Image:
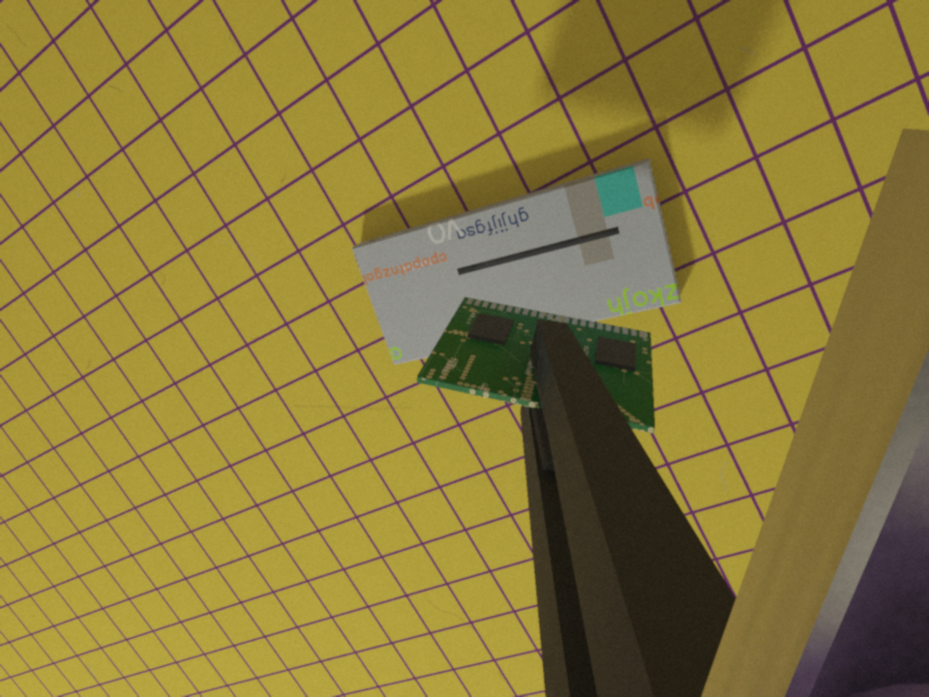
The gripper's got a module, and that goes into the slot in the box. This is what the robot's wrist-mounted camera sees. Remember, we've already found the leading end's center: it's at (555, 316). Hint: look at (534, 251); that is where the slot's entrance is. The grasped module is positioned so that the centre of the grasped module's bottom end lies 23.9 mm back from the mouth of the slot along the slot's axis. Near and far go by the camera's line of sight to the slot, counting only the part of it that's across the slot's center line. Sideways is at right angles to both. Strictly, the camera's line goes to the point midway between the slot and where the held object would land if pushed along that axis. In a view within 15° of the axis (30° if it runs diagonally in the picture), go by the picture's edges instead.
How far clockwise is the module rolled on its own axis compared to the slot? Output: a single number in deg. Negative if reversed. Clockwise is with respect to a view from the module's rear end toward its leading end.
25
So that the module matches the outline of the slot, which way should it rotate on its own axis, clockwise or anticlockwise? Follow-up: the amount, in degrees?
Anticlockwise, 25°
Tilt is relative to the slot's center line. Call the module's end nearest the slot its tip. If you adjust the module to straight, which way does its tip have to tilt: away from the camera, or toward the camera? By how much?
Away from the camera, 4 degrees
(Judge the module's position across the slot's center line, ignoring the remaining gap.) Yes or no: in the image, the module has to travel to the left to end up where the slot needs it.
Yes
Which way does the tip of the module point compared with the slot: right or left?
Left
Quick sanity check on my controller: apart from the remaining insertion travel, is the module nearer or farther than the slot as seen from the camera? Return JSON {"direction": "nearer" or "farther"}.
{"direction": "farther"}
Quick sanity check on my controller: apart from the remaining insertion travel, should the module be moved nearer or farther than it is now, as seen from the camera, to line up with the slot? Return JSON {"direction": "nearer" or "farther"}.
{"direction": "nearer"}
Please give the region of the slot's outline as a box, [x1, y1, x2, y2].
[456, 226, 619, 275]
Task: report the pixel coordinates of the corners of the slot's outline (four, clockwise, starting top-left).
(456, 268), (618, 226), (619, 233), (458, 275)
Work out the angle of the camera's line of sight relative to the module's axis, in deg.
24°
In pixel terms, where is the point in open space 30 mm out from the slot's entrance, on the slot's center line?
(515, 280)
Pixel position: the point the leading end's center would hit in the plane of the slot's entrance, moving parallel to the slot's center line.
(566, 289)
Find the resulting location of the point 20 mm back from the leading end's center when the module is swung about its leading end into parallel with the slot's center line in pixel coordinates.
(543, 345)
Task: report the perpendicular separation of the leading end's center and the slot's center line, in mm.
13.6 mm
